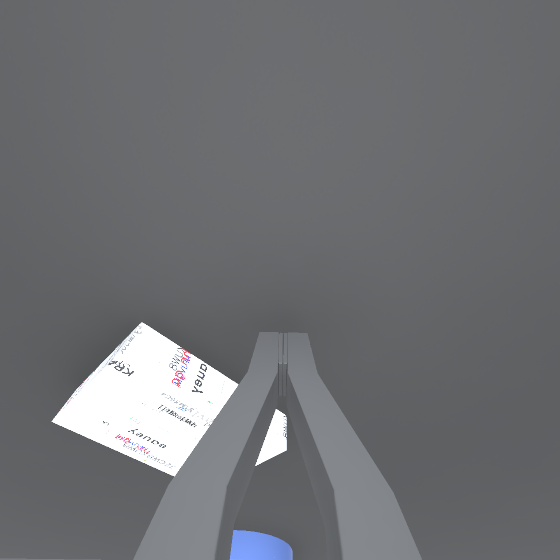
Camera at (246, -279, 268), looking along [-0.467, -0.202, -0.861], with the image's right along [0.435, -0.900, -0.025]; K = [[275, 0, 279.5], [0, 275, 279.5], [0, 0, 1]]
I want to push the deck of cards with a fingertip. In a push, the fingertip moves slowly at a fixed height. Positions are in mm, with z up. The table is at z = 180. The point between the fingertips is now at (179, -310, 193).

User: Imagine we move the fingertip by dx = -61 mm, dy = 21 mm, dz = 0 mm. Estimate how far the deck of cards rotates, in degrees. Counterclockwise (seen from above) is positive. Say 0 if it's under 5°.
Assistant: 0
